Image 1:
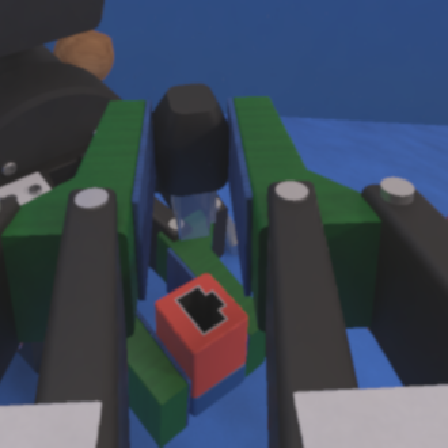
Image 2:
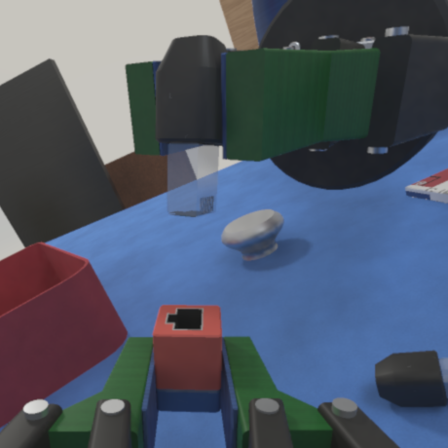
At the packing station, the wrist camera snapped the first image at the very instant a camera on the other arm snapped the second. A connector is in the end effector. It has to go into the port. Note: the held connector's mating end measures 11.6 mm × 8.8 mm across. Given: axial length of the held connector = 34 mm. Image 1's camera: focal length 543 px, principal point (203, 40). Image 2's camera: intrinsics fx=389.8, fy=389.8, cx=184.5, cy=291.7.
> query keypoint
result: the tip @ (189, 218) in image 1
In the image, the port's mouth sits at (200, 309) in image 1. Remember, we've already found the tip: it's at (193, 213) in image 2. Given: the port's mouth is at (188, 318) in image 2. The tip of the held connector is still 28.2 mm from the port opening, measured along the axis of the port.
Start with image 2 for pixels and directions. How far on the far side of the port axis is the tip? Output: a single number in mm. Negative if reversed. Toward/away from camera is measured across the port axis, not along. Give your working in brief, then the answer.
Image 2: tip at (193, 213), port at (188, 318)
Image 1: tip at (189, 218), port at (200, 309)
Let g be the gap along the axis, d the offset away from image 2's camera, and s the offset to the right in image 2
s ≈ 1.4 mm
In image 2 it looks 24.0 mm out along the axis: 0.89 g + 0.46 d = 24.0
In image 1 it looks 18.6 mm out along the axis: 0.64 g - 0.6 d - 0.48 s = 18.6
Solving: g = 28.1 mm, d = -2.2 mm
Answer: -2.2

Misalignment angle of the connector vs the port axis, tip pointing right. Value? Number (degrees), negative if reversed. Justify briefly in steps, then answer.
Tip at (193, 213)
30 mm back along its center line: (198, 65)
If it were straight, that would be at (192, 63)
The difference has a component of 6.5 px right
At about 4.95 px/mm, that's 6.5 / 4.95 = 1.3 mm
Its rear end leans asin(1.3 / 30) = 2° that way, so its tip points left
Answer: -2

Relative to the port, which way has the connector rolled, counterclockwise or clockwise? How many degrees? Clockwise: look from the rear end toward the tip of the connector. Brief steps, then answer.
Across its tip, its midline runs from (176, 212) to (211, 215)
Matched to the port, that would run from (174, 213) to (212, 214)
So it's rolled about 23° clockwise
Answer: clockwise, 23°

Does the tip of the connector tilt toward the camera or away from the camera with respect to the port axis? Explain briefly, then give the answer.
If it were straight, the connector would be seen about 78° from end-on
It's seen about 83° from end-on
Its rear end leans 83 - 78 = 5° away from the camera, so its tip points toward the camera
Answer: toward
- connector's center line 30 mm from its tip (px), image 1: (191, 114)
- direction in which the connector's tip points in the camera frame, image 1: [-0.02, 0.87, 0.49]
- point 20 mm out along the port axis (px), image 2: (187, 245)
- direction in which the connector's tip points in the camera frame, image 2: [-0.03, 0.95, 0.31]
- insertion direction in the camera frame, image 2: [0.02, 0.92, 0.39]
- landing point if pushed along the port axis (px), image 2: (194, 322)
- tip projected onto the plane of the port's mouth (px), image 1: (190, 306)

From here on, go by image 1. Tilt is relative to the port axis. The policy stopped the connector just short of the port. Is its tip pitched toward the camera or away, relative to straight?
Its tip is pitched away from the camera.

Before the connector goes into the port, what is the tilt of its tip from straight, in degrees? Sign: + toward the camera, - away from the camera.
-5°
